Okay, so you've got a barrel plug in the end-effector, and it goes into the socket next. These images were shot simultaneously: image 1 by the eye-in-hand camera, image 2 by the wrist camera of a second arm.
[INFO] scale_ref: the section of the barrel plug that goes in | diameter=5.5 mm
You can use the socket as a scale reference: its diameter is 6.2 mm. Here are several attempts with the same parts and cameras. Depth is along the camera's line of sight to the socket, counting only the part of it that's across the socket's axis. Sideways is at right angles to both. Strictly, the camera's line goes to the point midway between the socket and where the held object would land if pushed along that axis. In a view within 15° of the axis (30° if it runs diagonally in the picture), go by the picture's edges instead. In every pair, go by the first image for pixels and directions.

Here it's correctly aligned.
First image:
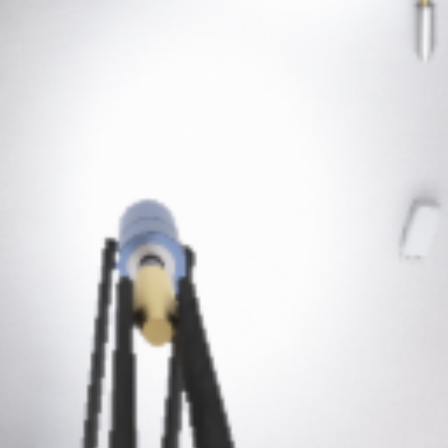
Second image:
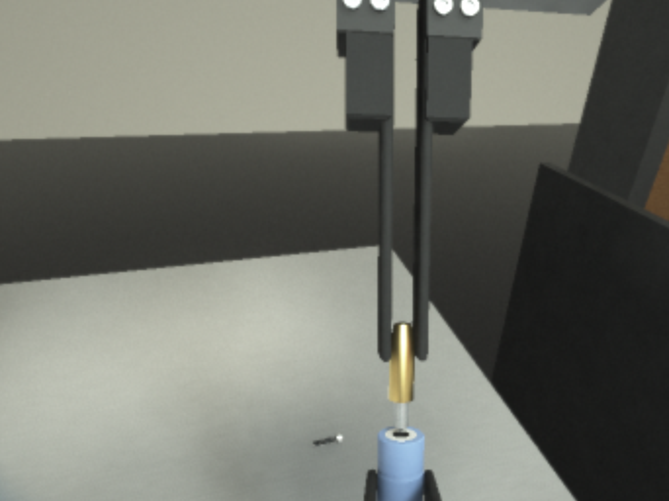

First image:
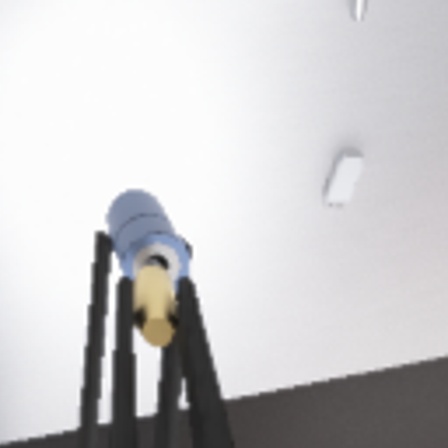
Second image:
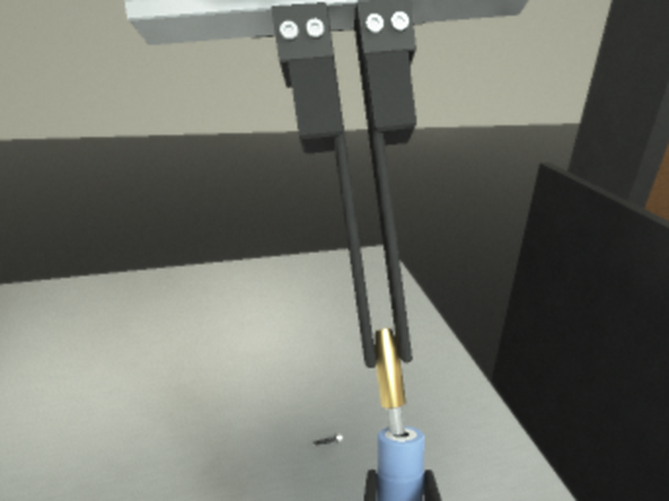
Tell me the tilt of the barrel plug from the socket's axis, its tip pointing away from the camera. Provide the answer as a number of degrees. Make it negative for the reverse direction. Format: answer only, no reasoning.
7
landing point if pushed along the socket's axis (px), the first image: (151, 269)

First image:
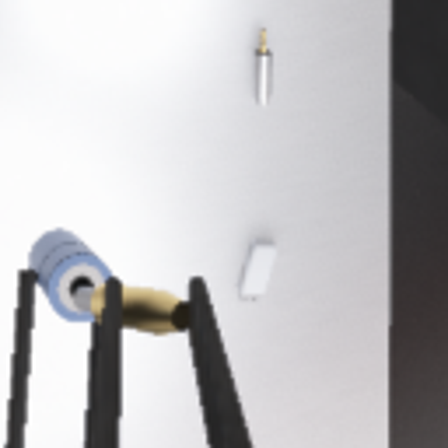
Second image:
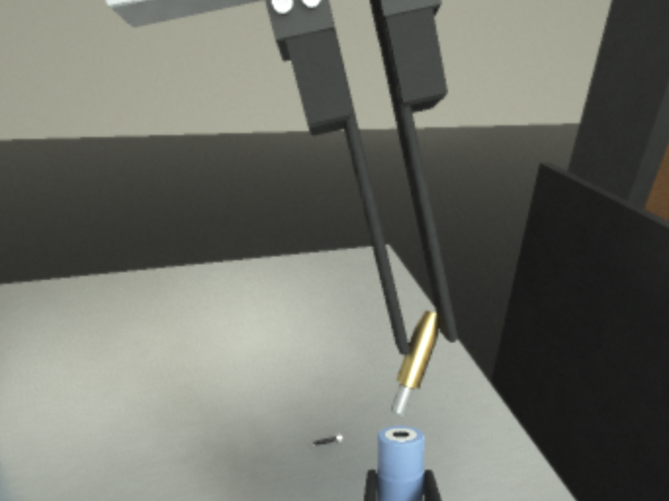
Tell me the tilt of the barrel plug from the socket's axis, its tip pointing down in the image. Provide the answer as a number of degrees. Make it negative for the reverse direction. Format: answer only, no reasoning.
7
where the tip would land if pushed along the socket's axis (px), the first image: (75, 290)

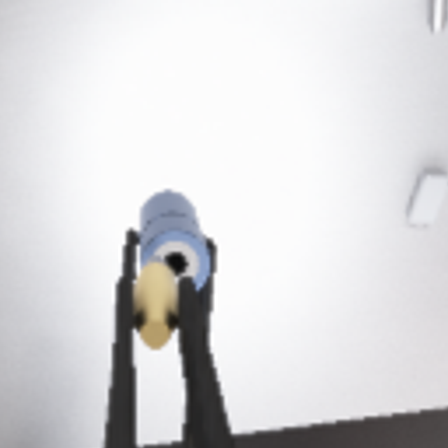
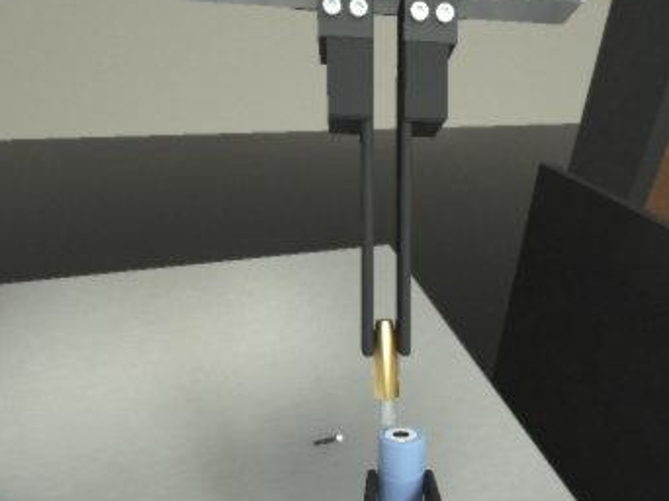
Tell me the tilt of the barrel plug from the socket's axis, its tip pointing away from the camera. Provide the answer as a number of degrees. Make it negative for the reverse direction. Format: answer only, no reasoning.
1
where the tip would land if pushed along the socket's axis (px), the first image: (155, 260)

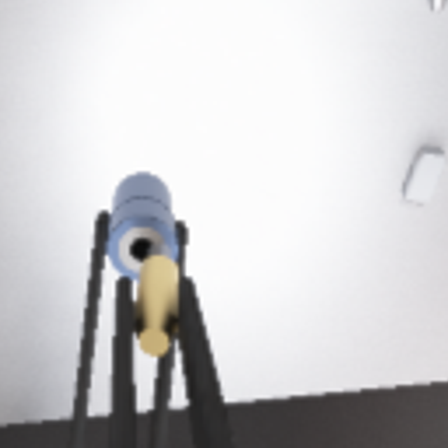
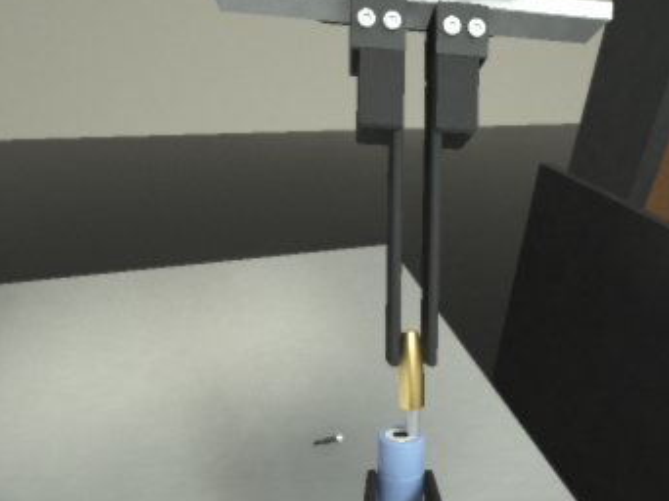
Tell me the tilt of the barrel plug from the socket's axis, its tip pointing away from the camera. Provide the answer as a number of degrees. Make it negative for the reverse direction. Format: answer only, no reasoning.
-4
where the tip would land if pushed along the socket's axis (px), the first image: (160, 250)
